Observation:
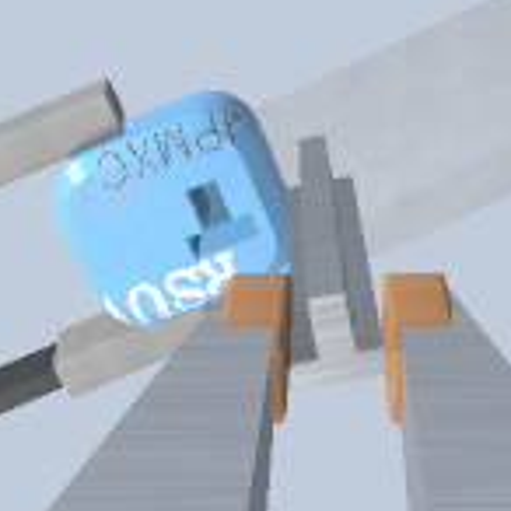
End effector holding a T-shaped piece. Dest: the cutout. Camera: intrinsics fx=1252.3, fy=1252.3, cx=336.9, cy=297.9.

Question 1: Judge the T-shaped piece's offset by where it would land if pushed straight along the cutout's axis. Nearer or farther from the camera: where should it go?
farther
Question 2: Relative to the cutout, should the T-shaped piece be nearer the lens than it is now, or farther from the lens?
Farther
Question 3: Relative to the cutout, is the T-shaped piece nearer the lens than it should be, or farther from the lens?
Nearer
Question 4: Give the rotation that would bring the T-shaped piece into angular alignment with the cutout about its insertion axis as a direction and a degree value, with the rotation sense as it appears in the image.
anticlockwise 11 deg
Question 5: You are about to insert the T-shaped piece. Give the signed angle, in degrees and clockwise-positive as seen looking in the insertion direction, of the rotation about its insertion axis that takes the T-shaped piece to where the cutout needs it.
-11°
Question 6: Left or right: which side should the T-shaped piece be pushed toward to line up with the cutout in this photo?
left
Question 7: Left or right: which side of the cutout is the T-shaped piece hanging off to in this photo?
right
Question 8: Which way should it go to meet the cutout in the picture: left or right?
Left
